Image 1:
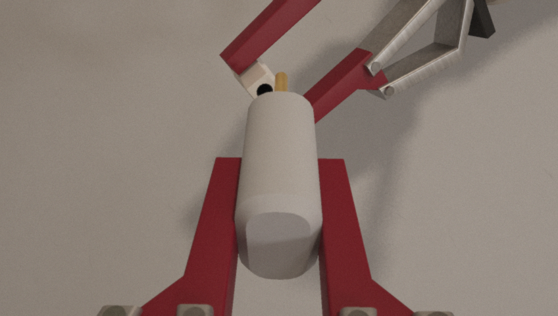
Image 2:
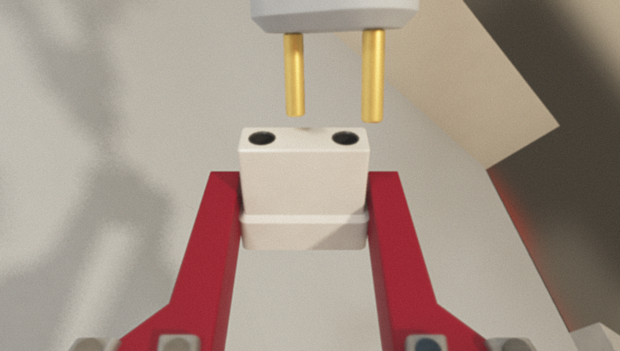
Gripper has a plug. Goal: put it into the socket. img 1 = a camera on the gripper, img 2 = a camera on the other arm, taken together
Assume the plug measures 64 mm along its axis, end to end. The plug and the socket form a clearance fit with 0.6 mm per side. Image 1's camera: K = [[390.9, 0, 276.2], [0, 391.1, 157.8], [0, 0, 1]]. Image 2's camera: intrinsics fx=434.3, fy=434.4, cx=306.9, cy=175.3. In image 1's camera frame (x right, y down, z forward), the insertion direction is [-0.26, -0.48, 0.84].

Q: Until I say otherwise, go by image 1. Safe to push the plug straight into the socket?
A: Not yet. Swing the plug's tail end 15.7° to the right and 12.9° toward the top of the picture, pivoting on its tip. Turn it 34.4° anticlockwise, as seen from its tail end. Shift the plug 1 mm to the right and 7 mm toward the bottom of the picture. Then slide it straight in.
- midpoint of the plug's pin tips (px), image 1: x=281, y=99
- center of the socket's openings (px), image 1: x=279, y=109
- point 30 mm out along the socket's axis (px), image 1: x=303, y=144
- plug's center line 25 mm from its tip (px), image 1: x=280, y=144
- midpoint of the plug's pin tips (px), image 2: x=331, y=118
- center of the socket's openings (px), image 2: x=303, y=138
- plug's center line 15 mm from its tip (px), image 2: x=331, y=45
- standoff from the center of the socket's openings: 7 mm
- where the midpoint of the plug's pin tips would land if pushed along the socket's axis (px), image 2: x=330, y=145
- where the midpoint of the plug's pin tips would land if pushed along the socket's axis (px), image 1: x=276, y=93
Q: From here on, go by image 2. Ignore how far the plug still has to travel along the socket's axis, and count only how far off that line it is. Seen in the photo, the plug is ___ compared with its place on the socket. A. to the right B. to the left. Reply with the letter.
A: A
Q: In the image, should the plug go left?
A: Yes
